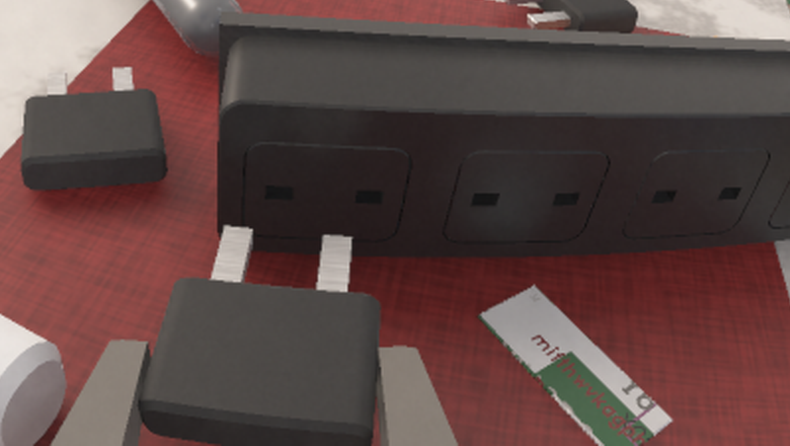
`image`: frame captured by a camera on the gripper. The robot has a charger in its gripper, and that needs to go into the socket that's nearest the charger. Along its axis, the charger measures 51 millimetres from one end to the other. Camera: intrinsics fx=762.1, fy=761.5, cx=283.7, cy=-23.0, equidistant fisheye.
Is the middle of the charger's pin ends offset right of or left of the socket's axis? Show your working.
Tip at (288, 236), socket at (324, 195)
Gap along the axis ≈ 17.4 mm
Pushed straight in, it lands at (289, 184)
Its miss has a component of 35.0 px left
Scale that way ≈ 4.15 px/mm
Offset = 35.0 / 4.15 = 8.4 mm
Final answer: left
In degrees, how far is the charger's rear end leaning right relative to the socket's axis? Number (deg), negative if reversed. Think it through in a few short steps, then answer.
Tip at (288, 236)
50 mm back along its center line: (253, 431)
If it were straight, that would be at (282, 430)
The difference has a component of 29.8 px left
At about 5.65 px/mm, that's 29.8 / 5.65 = 5.3 mm
Its rear end leans asin(5.3 / 50) = 6° that way, so its tip points right
Final answer: -6
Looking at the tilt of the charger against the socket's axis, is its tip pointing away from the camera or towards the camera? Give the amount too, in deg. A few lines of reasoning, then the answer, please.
Tip at (288, 236)
50 mm back along its center line: (253, 431)
If it were straight, that would be at (282, 430)
The difference has a component of 2.4 px away from the camera
At about 2.62 px/mm, that's 2.4 / 2.62 = 0.9 mm
Its rear end leans asin(0.9 / 50) = 1° that way, so its tip points towards the camera
Final answer: towards, 1 deg
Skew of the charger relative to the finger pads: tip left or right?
right
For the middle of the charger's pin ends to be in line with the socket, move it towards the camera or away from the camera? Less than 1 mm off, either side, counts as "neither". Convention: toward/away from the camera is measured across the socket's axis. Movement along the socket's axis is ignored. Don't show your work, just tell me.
away
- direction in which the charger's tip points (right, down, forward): [0.13, -0.46, 0.88]
